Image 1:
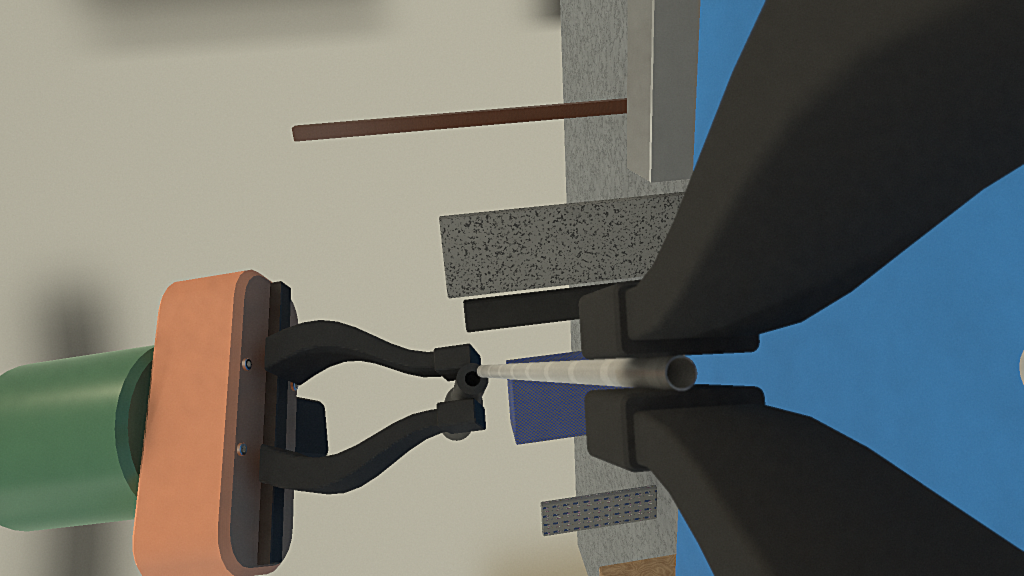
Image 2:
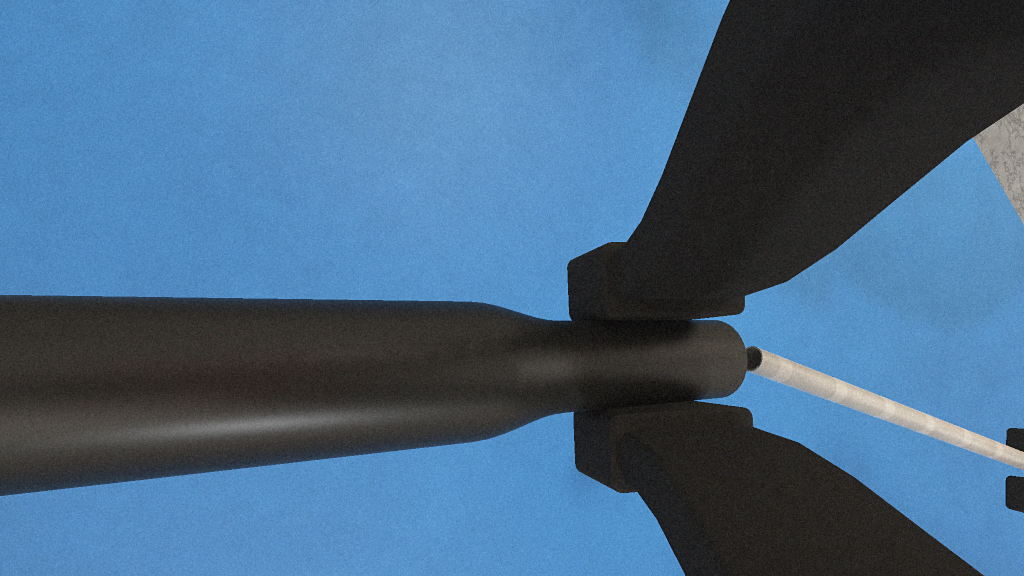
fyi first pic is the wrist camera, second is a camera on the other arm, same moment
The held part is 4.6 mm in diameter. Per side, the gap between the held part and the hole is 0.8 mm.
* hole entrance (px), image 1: (472, 378)
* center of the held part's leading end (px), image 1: (482, 371)
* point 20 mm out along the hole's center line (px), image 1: (477, 364)
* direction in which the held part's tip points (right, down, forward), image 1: [-0.21, 0.12, 0.97]
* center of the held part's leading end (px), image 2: (750, 358)
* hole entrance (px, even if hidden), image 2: (715, 358)
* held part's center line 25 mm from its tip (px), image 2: (830, 388)
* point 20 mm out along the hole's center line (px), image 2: (792, 355)
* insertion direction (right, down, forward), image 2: [-0.86, -0.02, -0.52]
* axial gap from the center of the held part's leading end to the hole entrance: 12.1 mm
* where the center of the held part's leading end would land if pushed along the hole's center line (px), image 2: (702, 361)
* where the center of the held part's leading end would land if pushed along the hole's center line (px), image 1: (479, 379)
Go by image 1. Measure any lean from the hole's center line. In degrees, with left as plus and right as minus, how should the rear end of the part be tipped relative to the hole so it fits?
+8.6°
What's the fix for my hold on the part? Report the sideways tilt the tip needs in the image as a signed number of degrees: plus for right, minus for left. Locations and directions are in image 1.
8.6°
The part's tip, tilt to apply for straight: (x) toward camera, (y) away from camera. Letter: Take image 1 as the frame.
x
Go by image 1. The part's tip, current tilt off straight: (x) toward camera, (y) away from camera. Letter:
y
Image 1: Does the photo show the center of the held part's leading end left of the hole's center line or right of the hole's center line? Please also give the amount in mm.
2.6 mm right
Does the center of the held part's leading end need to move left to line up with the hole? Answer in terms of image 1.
yes
